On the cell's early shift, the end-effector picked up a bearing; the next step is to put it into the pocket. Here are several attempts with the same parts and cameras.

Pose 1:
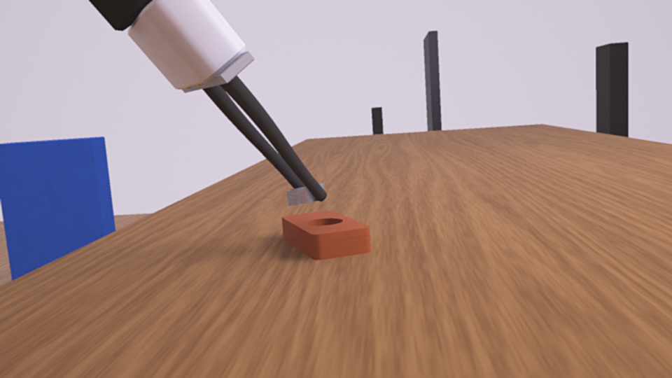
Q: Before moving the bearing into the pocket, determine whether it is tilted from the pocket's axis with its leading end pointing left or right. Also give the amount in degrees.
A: right, 7 deg
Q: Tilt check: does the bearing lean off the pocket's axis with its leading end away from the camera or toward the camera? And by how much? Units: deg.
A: toward, 6 deg

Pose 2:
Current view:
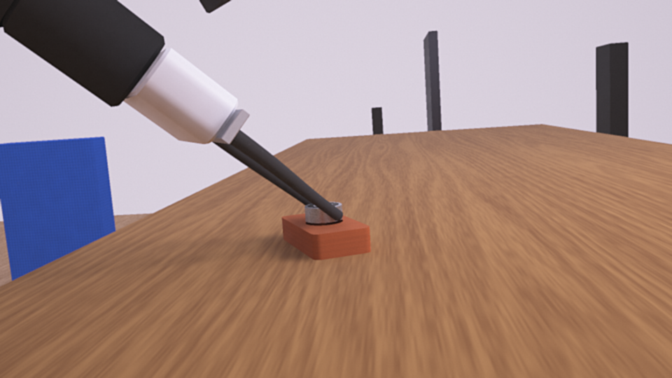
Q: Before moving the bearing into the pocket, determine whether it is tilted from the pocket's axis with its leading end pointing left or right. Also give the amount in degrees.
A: 0 deg
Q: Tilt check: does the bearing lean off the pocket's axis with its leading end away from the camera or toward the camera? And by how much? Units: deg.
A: 0 deg

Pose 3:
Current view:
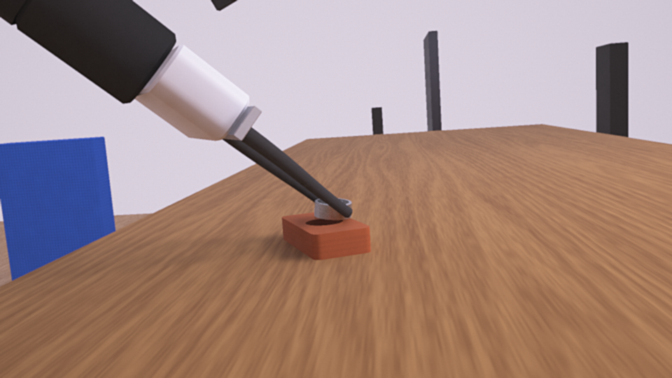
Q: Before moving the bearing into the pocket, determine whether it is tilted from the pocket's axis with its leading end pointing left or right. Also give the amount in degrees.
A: left, 6 deg
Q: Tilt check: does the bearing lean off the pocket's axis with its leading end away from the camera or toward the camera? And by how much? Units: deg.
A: away, 3 deg

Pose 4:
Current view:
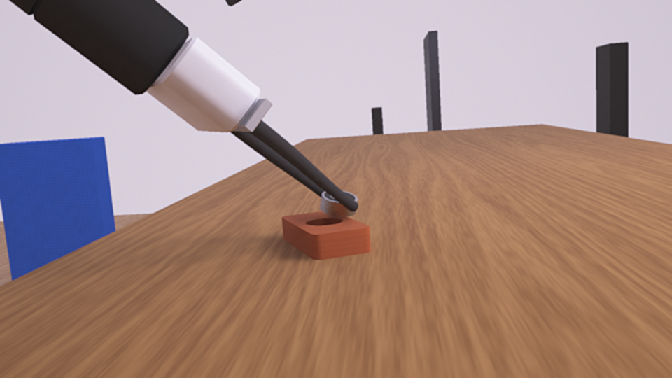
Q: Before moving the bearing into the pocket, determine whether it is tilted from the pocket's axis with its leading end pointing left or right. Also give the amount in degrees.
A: left, 10 deg
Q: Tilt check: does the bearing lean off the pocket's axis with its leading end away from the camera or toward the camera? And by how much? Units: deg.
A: away, 12 deg

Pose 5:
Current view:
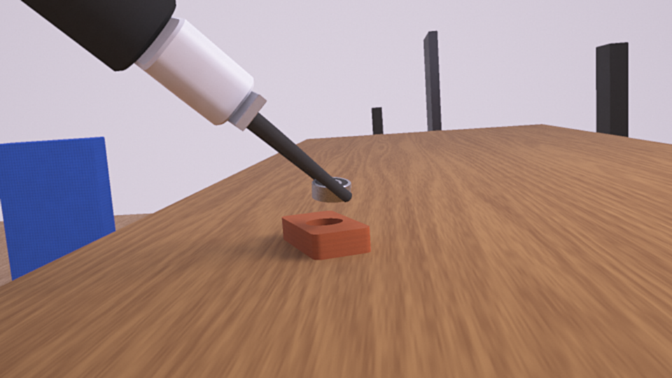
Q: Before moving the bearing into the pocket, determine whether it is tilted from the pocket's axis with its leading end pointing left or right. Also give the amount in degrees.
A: left, 5 deg
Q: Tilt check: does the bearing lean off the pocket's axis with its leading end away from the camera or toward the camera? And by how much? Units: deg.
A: away, 9 deg

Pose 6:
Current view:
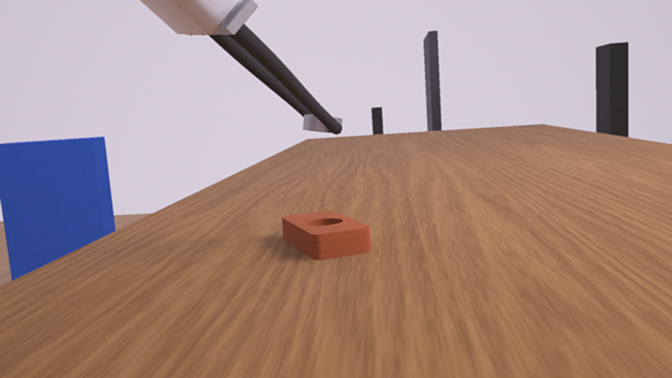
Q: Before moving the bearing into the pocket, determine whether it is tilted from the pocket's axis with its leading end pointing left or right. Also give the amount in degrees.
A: left, 10 deg
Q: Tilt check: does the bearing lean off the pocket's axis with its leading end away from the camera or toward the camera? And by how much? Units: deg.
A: toward, 4 deg

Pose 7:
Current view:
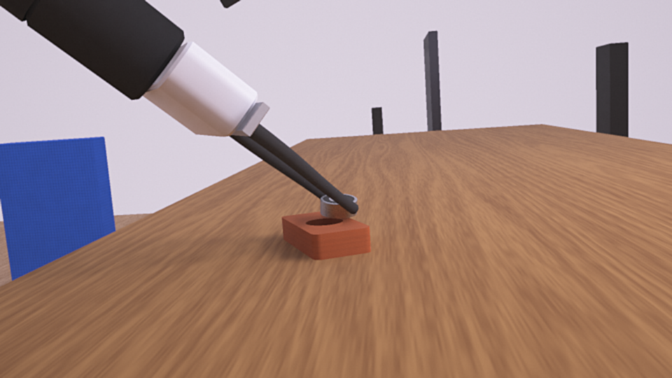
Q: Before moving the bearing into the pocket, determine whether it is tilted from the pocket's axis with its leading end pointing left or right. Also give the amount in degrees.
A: left, 4 deg
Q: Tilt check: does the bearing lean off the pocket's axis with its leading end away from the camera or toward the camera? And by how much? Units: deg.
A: away, 9 deg

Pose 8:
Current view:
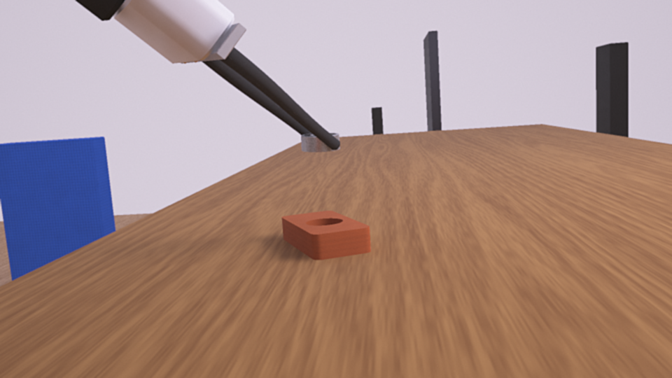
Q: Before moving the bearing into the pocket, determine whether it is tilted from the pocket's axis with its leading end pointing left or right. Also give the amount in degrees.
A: left, 1 deg
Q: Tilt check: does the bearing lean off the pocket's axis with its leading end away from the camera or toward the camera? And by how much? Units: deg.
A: away, 3 deg
